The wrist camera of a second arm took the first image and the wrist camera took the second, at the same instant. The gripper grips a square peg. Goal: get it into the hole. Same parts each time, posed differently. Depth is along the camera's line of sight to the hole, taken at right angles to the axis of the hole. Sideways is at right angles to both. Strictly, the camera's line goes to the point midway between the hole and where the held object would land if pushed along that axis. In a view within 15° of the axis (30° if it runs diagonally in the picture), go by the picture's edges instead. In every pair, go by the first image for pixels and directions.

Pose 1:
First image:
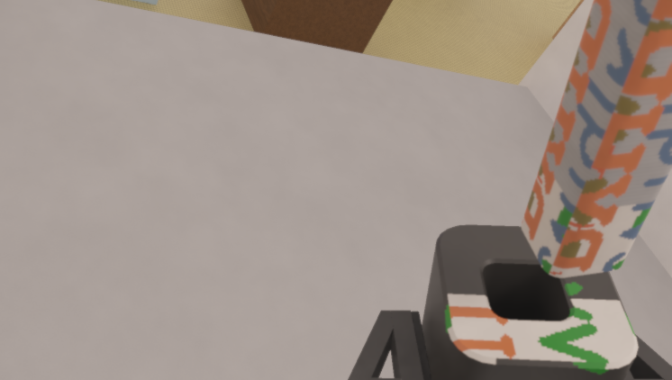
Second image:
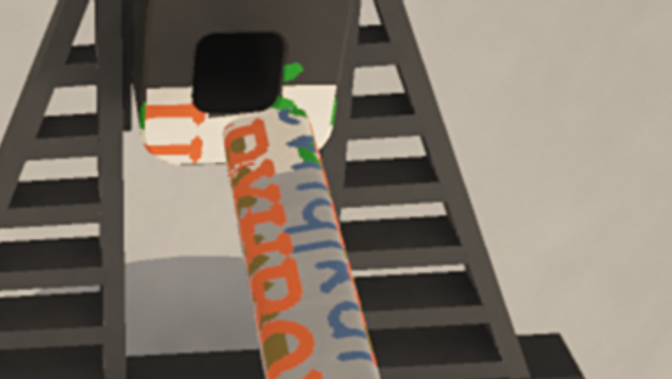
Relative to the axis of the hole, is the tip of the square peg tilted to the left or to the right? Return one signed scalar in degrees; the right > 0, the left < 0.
-2.0
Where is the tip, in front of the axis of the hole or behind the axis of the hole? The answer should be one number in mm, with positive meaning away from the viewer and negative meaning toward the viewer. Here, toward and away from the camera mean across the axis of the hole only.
-2
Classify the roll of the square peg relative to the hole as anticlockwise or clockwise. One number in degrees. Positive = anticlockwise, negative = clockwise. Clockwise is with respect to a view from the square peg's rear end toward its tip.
12.5
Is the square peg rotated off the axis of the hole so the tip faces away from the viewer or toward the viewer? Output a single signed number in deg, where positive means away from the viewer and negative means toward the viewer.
5.2
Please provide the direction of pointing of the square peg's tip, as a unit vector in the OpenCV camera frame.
[0.02, 0.69, 0.72]

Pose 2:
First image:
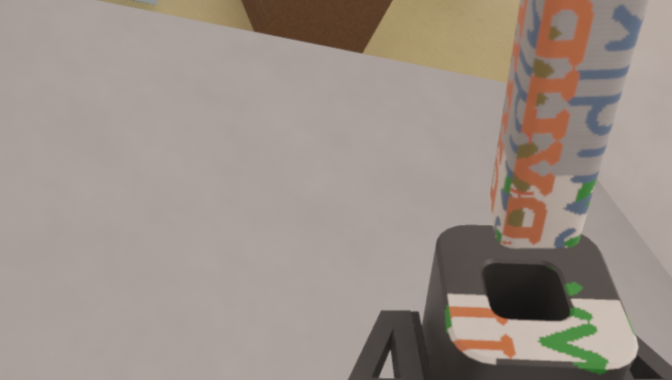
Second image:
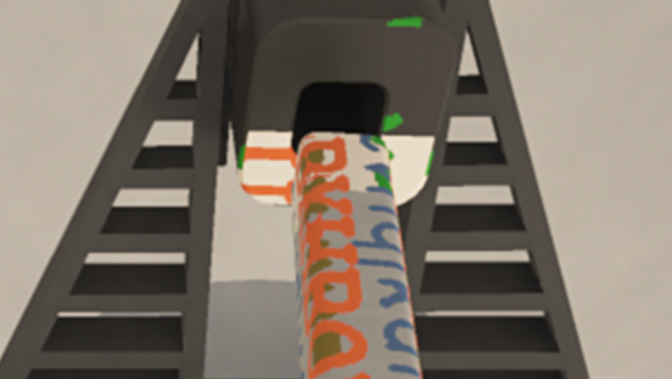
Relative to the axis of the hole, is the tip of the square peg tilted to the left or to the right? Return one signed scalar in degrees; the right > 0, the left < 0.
2.7
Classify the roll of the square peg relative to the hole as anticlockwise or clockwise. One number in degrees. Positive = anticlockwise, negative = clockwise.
0.0
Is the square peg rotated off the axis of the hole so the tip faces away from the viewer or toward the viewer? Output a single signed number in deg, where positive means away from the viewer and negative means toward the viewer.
3.4
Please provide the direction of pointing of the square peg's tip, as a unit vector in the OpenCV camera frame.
[0.08, 0.74, 0.67]

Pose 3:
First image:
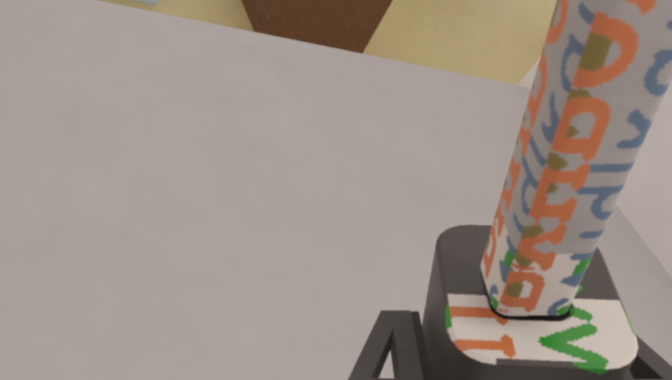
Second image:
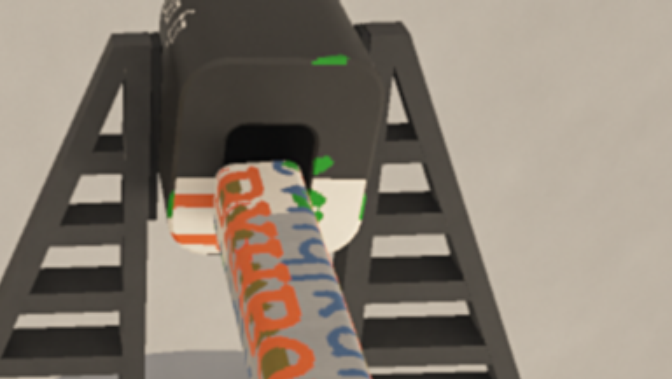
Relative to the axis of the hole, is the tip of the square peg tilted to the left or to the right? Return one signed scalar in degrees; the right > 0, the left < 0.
-1.9
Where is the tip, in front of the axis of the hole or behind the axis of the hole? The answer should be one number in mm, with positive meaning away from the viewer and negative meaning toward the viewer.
-3
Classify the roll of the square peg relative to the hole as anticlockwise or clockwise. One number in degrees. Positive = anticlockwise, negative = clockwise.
4.7
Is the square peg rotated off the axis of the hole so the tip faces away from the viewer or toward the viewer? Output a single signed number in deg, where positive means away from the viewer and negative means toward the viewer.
2.4
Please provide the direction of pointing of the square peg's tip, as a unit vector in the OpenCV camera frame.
[0.00, 0.72, 0.69]

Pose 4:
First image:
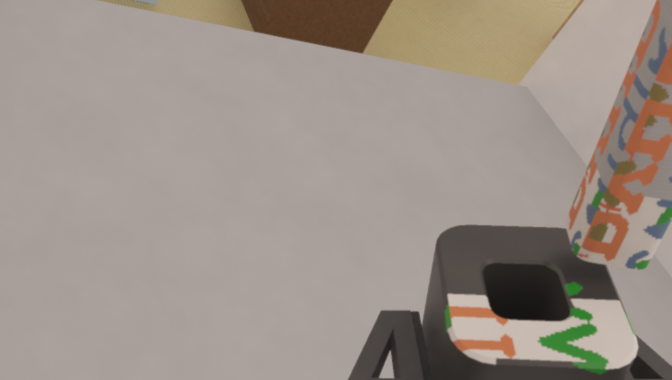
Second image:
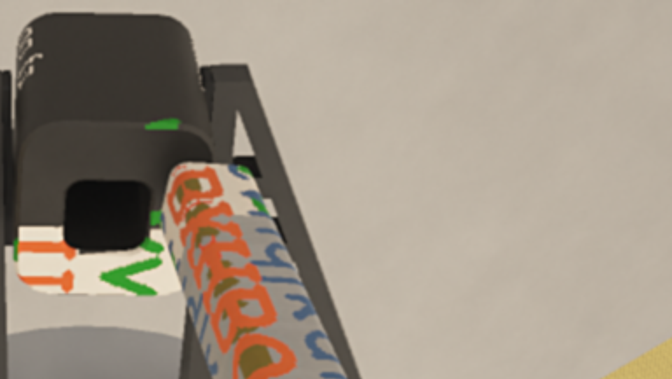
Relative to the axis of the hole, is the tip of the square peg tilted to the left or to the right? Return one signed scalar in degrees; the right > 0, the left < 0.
-3.0
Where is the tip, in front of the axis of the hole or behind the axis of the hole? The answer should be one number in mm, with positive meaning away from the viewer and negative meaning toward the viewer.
9
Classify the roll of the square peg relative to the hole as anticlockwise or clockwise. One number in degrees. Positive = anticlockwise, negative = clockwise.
-5.4
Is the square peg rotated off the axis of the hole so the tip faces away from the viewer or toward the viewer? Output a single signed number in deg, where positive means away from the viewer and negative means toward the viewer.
-5.7
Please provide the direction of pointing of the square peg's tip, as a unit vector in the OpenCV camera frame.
[-0.08, 0.80, 0.60]
